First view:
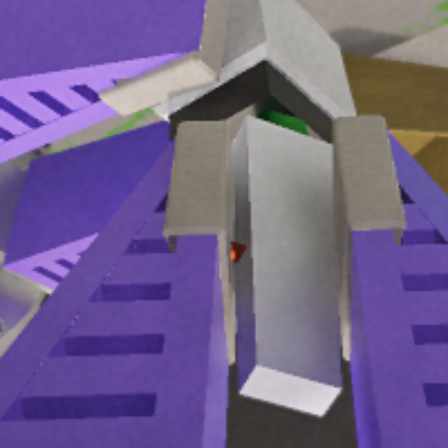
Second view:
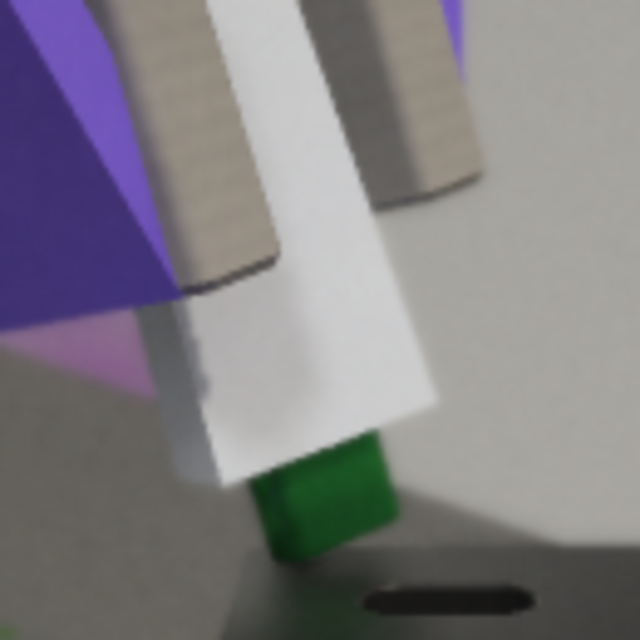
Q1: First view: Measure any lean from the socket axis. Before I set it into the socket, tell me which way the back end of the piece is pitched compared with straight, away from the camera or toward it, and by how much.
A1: Toward the camera by 15°

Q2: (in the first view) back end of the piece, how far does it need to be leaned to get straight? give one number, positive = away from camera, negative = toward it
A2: +15°

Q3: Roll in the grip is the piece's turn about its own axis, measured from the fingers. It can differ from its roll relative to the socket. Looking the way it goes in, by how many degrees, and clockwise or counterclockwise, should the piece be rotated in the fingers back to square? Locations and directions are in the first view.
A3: It should be rotated 25° counterclockwise back to square.

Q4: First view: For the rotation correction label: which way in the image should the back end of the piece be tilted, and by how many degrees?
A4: Right, 5°

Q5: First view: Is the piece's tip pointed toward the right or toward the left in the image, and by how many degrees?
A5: Toward the right, 5°

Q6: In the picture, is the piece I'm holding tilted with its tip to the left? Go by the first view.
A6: No

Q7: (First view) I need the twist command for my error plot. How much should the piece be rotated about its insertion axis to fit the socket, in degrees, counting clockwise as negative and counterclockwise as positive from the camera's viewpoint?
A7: -30°

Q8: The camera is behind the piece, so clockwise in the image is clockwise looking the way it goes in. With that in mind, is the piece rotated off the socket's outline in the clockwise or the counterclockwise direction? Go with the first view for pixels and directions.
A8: It's rotated off in the counterclockwise direction.

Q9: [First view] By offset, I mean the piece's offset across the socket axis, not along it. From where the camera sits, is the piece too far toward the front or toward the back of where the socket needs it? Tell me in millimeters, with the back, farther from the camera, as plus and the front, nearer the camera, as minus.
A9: -7 mm

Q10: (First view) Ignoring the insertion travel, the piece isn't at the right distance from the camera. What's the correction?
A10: Move it farther from the camera.

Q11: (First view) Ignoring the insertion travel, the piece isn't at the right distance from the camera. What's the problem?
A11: It's too close to the camera.

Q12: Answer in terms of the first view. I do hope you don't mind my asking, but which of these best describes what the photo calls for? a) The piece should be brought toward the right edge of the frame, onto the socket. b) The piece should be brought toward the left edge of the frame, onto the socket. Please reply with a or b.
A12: b

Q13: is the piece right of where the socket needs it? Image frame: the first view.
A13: yes

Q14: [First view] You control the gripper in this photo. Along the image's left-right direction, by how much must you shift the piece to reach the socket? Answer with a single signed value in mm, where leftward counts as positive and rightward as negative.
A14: +3 mm
